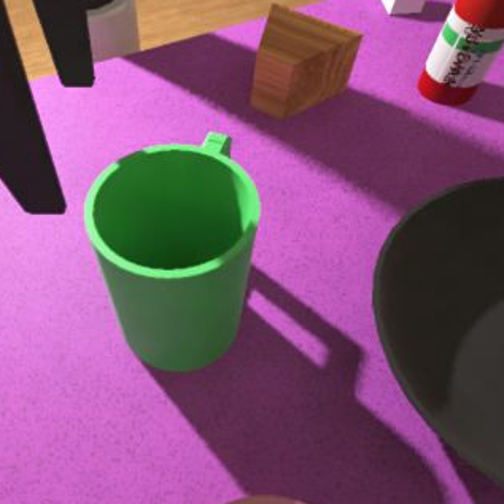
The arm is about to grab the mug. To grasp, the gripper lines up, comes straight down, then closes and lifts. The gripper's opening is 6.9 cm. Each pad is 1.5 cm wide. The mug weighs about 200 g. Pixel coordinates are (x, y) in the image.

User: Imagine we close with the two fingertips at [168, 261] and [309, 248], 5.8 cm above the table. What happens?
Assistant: It's held firmly, and lifts cleanly.
